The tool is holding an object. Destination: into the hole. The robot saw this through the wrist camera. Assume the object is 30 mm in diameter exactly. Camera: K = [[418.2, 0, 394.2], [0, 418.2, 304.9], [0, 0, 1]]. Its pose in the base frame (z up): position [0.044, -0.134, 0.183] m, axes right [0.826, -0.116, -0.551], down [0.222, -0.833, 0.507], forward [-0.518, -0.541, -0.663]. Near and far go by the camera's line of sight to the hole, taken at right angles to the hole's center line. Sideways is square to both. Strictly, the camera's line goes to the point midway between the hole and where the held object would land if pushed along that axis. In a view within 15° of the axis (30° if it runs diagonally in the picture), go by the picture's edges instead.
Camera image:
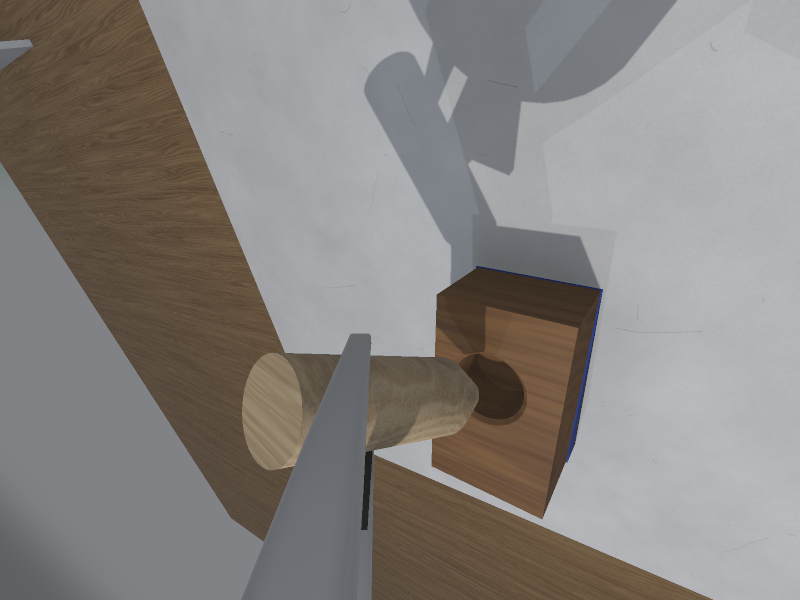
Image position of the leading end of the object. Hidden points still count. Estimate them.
(466, 393)

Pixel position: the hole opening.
(485, 389)

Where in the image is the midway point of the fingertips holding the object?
(362, 390)

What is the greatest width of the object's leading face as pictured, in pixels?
31 px

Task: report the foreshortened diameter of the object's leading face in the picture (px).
25 px

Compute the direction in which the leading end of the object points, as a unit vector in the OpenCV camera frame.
[0.69, 0.11, 0.72]

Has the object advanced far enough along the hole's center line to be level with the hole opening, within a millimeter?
no

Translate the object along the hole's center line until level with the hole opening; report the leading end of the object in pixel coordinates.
(483, 373)

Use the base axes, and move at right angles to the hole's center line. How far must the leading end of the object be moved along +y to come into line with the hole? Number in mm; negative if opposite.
-8.0

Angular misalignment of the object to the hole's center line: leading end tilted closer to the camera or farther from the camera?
farther

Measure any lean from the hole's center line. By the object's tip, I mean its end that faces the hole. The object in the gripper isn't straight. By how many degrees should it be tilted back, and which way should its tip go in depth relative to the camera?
16°, tip toward the camera

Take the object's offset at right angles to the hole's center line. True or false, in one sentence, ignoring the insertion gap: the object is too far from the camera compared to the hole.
False, it is not too far from the camera.

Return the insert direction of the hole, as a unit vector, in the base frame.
[0.00, -0.18, -0.98]

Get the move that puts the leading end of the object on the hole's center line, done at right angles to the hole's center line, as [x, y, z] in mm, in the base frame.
[1.6, -8.0, 1.5]
